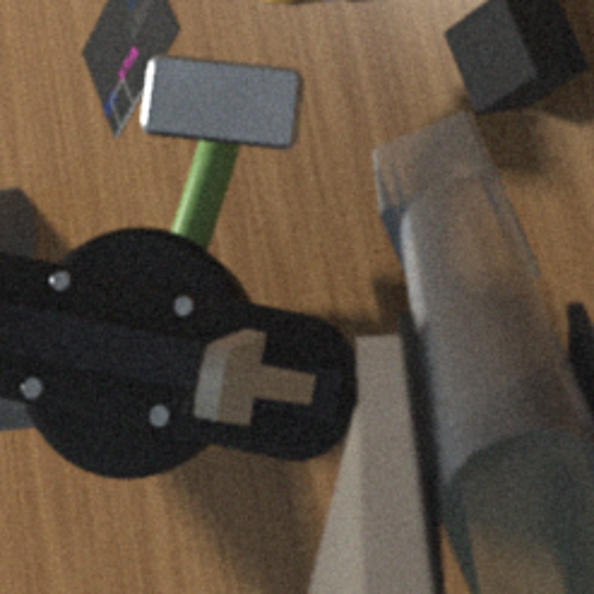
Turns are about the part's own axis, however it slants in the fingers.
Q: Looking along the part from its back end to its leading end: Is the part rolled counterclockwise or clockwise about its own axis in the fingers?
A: Counterclockwise

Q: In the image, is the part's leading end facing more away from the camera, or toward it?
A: Away
